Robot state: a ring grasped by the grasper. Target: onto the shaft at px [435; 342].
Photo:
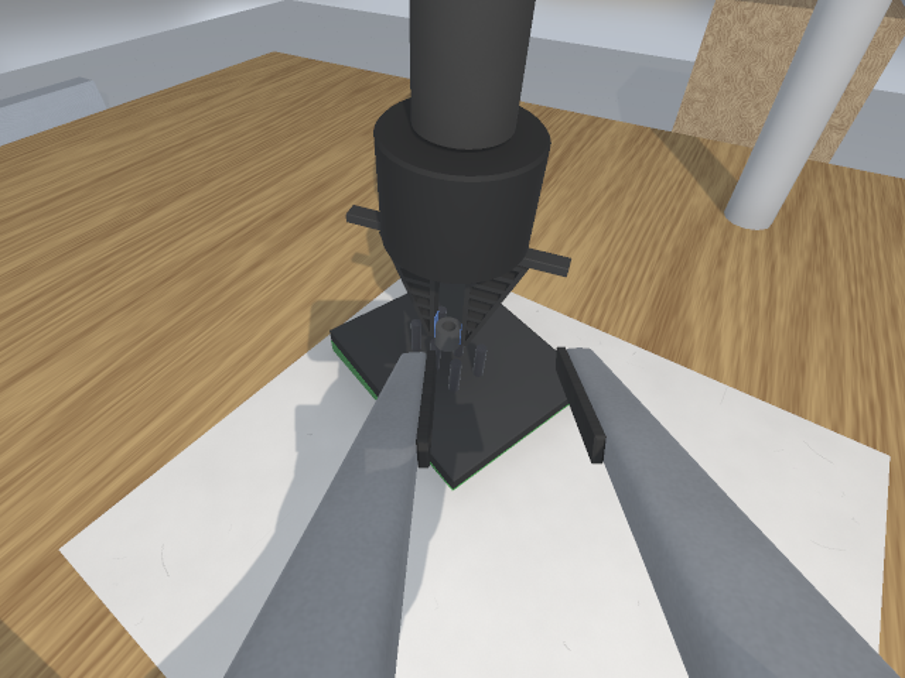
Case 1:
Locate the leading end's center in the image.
(447, 342)
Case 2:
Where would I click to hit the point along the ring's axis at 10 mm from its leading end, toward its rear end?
(448, 332)
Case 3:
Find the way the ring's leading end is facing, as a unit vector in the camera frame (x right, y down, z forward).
[-0.07, 0.69, 0.72]
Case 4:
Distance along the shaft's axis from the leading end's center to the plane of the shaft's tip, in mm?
2.2 mm
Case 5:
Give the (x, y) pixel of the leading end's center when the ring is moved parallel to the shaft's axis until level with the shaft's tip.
(447, 344)
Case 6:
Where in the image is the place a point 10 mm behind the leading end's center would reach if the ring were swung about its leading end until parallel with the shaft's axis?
(448, 332)
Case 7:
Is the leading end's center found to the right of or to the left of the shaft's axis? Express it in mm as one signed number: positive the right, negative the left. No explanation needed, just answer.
7.9
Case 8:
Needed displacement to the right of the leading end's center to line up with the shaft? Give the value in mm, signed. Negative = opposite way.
-7.9
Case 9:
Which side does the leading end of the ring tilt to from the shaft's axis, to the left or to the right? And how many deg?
0.7 degrees left
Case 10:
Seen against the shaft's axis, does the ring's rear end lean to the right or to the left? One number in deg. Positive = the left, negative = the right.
-0.7
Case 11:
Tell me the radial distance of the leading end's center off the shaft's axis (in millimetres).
8.1
